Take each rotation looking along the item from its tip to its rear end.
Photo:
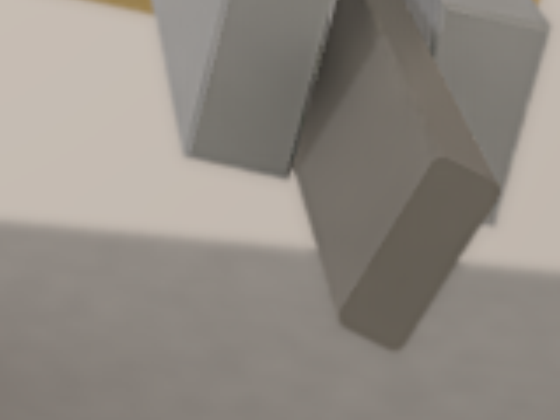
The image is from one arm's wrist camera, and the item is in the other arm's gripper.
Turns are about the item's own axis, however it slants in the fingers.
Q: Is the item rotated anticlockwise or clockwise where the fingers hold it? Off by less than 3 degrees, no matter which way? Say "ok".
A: clockwise
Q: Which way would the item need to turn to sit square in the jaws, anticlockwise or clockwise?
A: anticlockwise
